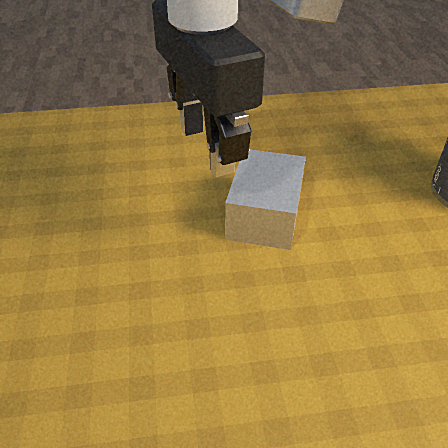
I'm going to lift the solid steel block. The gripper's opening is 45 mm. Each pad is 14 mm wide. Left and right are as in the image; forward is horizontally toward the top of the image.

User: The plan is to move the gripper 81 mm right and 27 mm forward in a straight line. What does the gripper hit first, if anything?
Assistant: Nothing
